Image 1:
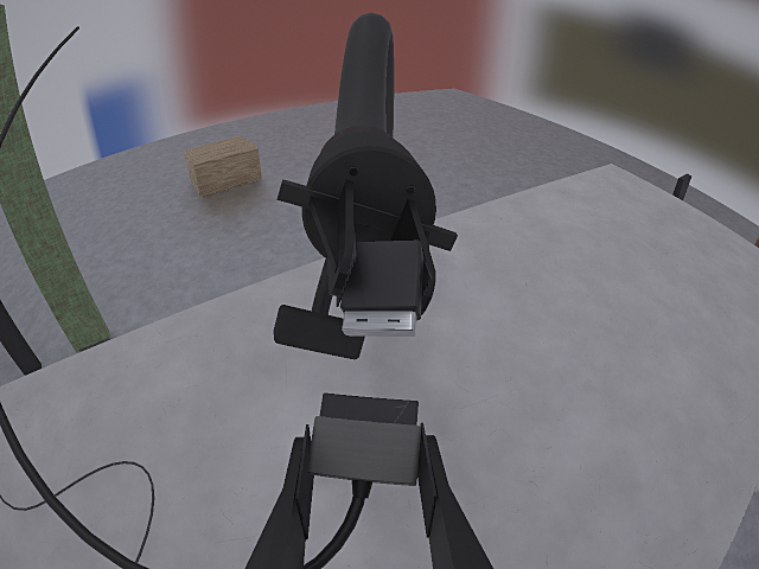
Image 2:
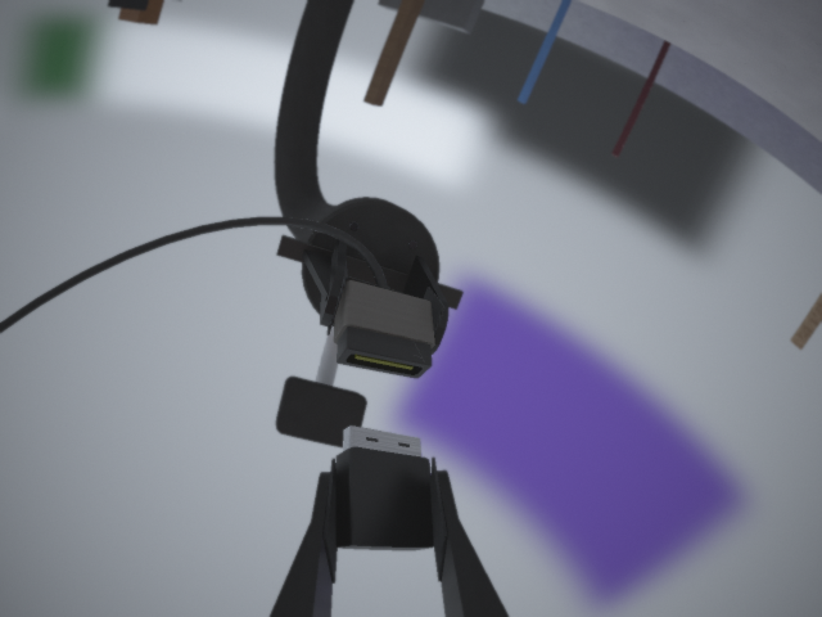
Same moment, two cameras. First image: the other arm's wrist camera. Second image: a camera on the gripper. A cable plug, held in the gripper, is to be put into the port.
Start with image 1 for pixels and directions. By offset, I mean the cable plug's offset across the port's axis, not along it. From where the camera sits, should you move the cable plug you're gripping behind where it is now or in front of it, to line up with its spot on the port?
Behind
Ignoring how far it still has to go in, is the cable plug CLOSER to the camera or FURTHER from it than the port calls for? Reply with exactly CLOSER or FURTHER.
CLOSER
